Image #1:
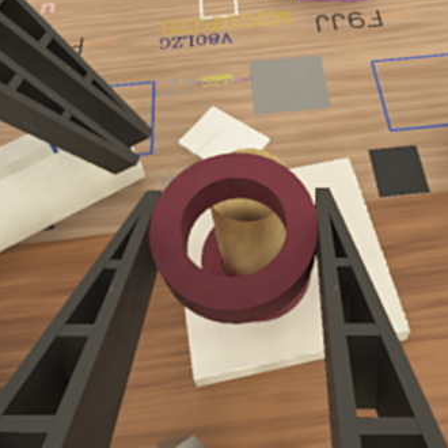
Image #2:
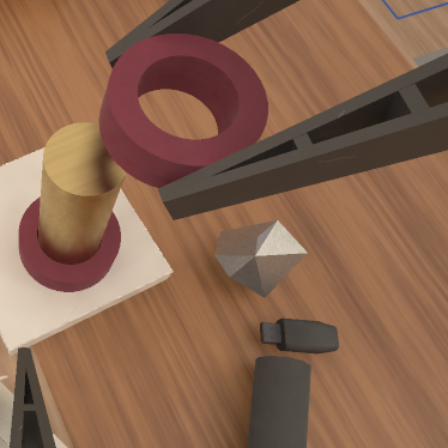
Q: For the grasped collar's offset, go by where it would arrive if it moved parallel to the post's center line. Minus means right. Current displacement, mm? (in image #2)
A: -18.8 mm
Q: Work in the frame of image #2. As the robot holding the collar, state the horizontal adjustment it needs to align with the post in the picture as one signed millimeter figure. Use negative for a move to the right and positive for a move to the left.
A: +18.8 mm
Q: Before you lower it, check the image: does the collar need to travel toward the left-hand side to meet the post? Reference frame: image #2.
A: Yes
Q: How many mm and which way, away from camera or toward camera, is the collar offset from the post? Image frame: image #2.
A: 10.9 mm away from the camera.
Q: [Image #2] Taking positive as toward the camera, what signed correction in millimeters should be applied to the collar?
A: +10.9 mm
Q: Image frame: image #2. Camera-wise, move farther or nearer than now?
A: Nearer
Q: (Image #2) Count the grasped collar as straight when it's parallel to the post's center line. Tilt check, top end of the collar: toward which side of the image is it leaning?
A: Right
